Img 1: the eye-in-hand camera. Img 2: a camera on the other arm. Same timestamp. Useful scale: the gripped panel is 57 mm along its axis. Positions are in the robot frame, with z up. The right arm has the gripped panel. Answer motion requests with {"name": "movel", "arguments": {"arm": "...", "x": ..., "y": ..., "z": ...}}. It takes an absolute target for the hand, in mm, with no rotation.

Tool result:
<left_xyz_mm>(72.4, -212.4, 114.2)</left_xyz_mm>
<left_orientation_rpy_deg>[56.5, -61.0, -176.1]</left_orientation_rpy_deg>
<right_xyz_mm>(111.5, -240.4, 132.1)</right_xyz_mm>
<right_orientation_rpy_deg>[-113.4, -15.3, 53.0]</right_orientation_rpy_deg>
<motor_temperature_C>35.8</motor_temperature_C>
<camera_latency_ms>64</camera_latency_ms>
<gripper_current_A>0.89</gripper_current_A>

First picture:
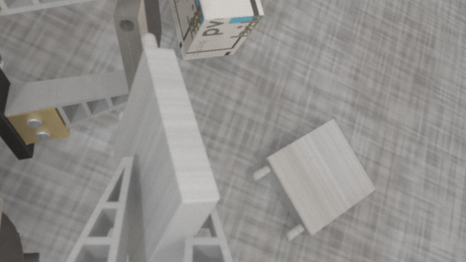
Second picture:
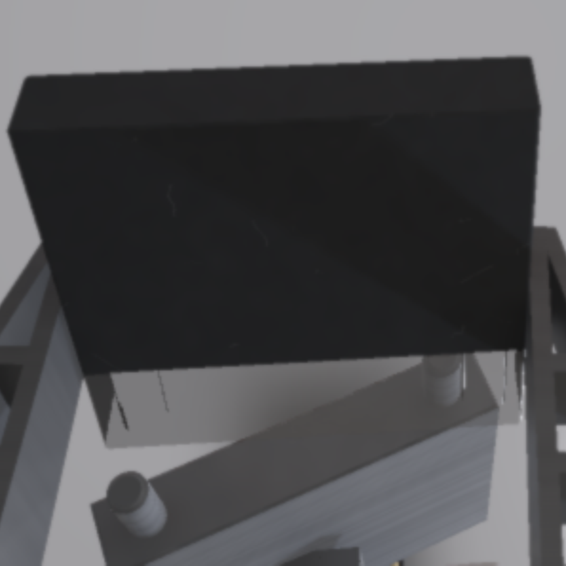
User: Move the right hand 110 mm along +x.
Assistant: {"name": "movel", "arguments": {"arm": "right", "x": 221.5, "y": -240.4, "z": 132.1}}
